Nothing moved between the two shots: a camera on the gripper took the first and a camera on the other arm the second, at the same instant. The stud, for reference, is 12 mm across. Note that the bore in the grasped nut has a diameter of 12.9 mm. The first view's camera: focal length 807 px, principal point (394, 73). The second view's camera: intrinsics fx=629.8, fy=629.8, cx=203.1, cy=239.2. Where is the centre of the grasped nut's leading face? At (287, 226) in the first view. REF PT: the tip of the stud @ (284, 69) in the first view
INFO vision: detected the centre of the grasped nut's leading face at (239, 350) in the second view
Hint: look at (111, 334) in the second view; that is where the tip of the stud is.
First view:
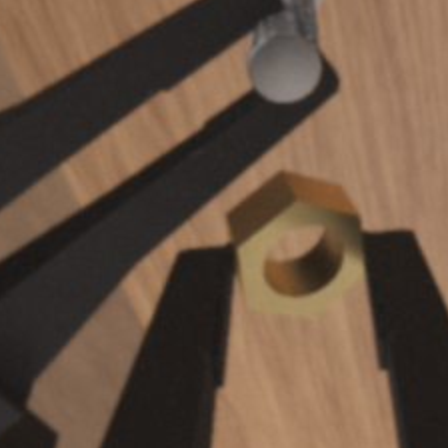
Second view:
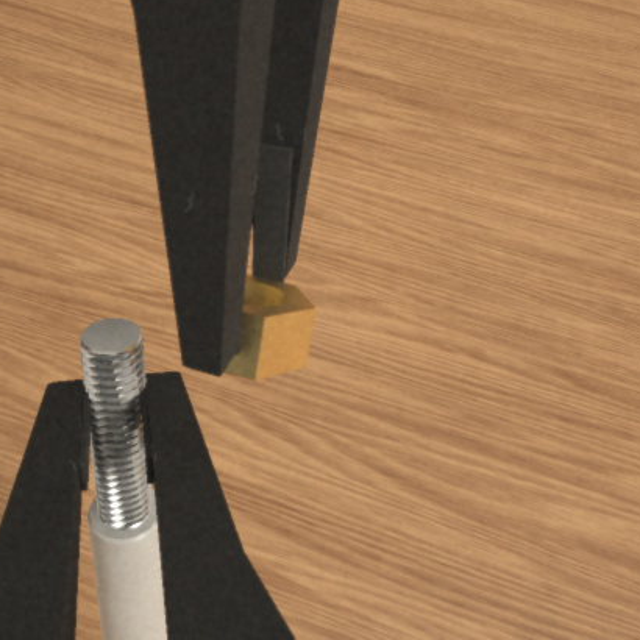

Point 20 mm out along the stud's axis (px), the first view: (283, 124)
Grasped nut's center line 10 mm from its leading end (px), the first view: (304, 261)
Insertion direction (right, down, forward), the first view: [-0.12, -0.37, 0.92]
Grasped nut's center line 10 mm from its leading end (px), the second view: (247, 293)
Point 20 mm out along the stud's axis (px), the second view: (103, 237)
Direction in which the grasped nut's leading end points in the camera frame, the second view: [-0.12, 0.97, 0.23]
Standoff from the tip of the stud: 5 mm
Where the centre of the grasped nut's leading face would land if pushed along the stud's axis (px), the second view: (239, 374)
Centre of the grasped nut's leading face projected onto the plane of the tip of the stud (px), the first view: (287, 211)
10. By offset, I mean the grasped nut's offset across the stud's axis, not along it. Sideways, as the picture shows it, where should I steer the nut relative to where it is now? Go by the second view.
Further left
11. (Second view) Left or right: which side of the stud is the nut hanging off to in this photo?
right
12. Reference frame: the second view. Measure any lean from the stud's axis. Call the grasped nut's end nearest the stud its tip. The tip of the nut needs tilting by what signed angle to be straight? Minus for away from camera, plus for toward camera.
-12°
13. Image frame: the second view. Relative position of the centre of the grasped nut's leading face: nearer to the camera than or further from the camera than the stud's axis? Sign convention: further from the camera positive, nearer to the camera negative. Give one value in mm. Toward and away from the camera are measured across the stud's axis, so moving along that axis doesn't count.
-13
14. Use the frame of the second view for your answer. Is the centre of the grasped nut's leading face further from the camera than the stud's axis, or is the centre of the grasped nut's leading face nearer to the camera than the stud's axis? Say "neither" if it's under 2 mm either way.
Nearer
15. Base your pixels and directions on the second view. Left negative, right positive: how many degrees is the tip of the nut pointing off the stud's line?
-8°
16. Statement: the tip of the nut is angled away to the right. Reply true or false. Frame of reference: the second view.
false
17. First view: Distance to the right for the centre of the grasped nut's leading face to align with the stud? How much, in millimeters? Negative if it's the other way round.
-1
